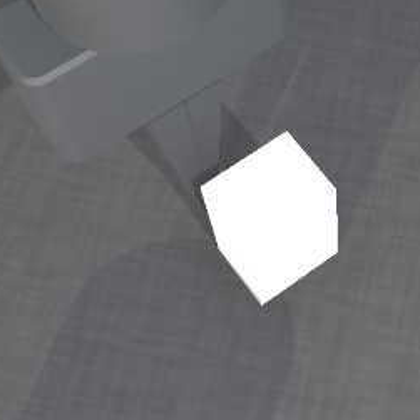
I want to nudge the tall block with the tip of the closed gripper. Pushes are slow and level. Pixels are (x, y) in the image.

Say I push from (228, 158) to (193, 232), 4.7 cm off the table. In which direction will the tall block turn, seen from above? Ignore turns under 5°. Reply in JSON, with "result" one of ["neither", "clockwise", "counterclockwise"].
{"result": "counterclockwise"}
